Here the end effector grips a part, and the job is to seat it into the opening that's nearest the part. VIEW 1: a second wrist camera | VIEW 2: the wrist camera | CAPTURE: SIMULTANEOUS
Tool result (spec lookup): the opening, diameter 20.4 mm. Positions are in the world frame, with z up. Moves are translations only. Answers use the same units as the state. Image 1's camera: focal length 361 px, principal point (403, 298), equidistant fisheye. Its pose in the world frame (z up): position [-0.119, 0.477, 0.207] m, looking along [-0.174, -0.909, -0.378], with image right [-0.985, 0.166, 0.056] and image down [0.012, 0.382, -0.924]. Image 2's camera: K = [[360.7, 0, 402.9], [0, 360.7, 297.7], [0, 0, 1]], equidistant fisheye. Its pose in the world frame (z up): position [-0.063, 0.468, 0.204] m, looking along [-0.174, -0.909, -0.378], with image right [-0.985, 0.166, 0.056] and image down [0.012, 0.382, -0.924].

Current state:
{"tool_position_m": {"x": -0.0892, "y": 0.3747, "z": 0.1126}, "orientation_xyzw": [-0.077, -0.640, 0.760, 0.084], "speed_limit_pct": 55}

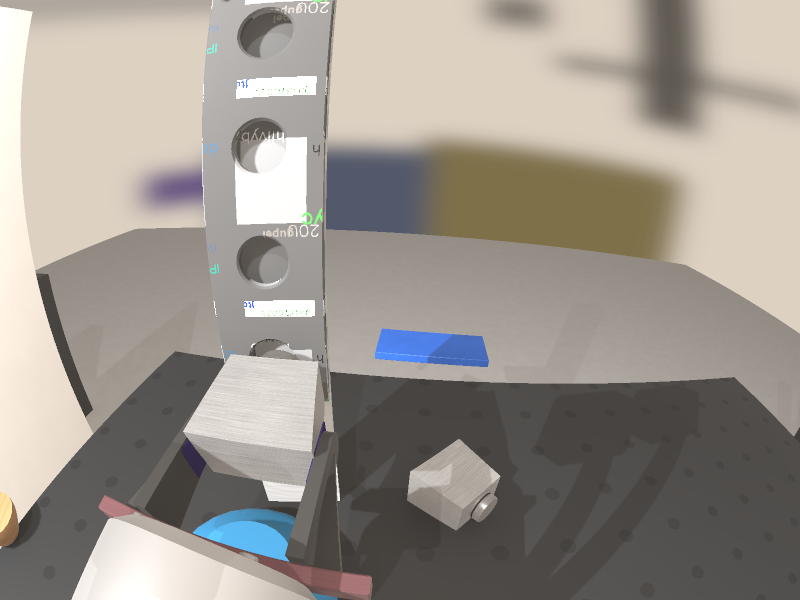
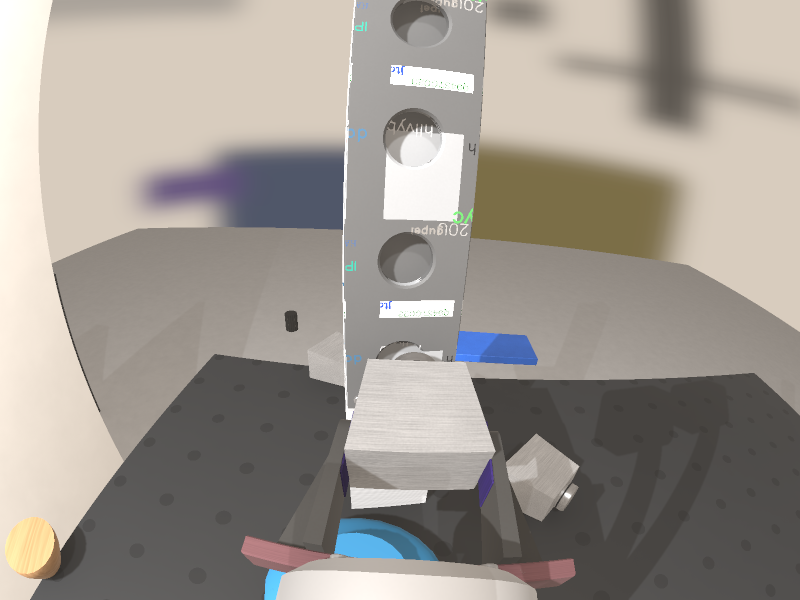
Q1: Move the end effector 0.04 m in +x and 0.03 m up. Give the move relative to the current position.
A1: {"x": 0.0400, "y": 0.0000, "z": 0.0300}
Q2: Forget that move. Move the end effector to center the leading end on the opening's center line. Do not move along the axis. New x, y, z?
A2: {"x": -0.0842, "y": 0.3747, "z": 0.1124}
